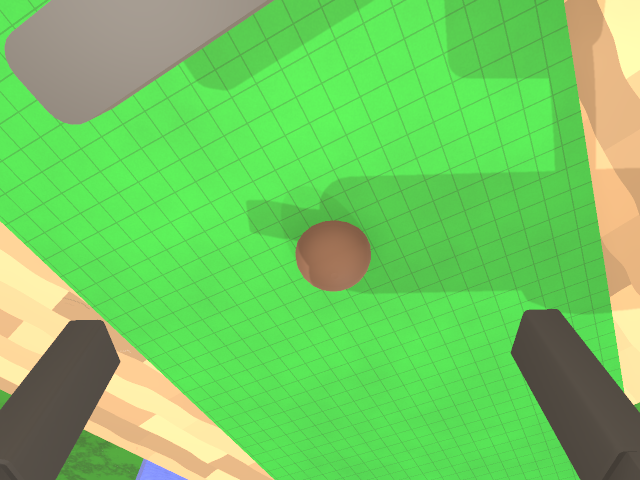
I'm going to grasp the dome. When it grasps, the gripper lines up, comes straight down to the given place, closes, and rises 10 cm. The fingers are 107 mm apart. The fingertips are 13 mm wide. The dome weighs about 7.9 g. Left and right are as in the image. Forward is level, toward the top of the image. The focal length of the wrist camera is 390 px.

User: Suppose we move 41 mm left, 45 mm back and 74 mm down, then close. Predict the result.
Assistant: A finger hits the dome on the way in.
